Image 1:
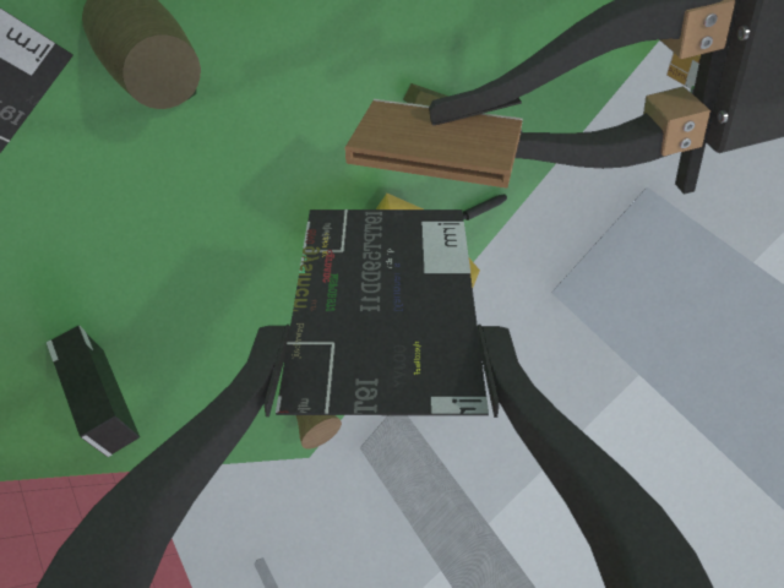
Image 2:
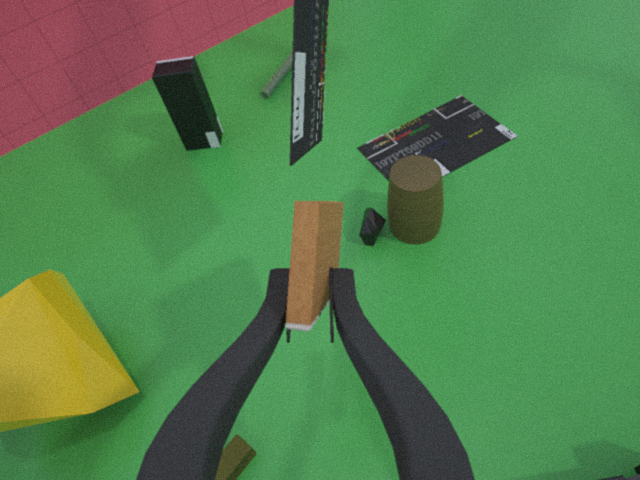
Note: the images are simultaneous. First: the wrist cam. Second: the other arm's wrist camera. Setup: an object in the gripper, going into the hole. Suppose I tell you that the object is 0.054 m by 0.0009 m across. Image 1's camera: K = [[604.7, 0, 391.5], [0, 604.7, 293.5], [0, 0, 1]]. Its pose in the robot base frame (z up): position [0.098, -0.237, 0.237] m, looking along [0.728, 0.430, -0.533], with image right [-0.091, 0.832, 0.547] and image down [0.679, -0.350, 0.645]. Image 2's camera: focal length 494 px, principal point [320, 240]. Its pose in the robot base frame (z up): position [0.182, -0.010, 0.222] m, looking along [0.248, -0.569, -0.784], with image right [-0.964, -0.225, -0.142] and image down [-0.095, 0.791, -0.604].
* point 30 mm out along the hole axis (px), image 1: [404, 217]
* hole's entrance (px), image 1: [425, 166]
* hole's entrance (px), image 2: [323, 201]
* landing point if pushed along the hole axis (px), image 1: [398, 182]
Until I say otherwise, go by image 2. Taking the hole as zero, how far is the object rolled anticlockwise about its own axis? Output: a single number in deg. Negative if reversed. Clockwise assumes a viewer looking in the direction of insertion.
0
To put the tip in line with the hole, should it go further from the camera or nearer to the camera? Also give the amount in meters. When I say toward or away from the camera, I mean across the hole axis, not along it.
nearer, 0.0112 m
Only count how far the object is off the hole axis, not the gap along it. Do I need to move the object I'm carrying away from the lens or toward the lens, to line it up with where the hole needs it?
I need to move it toward the lens.
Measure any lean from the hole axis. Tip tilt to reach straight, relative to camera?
15° toward the camera.
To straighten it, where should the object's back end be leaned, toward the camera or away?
It should be leaned away from the camera.
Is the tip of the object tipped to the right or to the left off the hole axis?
right
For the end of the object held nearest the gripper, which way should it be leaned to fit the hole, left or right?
right
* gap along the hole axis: 0.0175 m
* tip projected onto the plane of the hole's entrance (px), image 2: [304, 199]
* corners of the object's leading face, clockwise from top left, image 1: [313, 209], [458, 209], [458, 211], [313, 211]
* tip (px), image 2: [308, 151]
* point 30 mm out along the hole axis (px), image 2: [330, 113]
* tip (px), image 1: [386, 210]
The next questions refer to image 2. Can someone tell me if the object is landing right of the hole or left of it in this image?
It's landing left of it.
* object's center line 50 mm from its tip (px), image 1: [384, 312]
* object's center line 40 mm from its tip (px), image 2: [312, 32]
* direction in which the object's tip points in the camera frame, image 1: [0.00, -0.70, 0.71]
